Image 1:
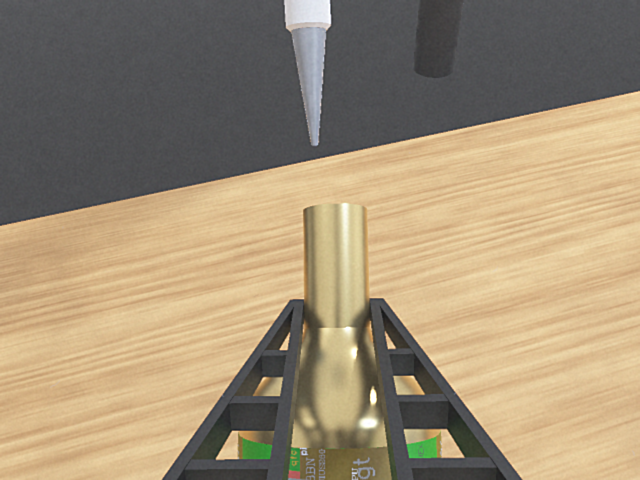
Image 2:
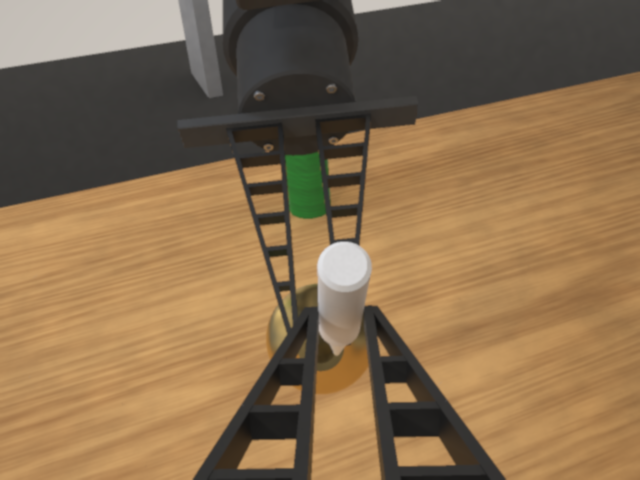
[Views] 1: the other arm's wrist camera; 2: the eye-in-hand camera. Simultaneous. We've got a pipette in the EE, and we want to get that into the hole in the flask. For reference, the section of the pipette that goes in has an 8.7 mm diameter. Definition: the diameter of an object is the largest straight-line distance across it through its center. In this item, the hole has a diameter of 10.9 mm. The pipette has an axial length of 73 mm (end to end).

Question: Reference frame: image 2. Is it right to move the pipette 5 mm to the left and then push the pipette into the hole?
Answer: No. Tilt the pipette's back end 19 degrees toward the bottom of the picture, pivoting on its tip. Then make that move, and guide it straight in.
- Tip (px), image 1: (314,145)
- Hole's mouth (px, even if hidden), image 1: (335,210)
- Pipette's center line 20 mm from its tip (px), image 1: (310,65)
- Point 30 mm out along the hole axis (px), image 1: (333,96)
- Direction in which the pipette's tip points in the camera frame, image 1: [0.05, 0.98, 0.17]
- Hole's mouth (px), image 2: (320,347)
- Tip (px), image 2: (336,352)
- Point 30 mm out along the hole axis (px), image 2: (320,355)
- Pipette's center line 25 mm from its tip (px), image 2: (338,330)
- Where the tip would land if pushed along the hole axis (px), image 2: (335,348)
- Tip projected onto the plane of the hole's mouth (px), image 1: (315,211)
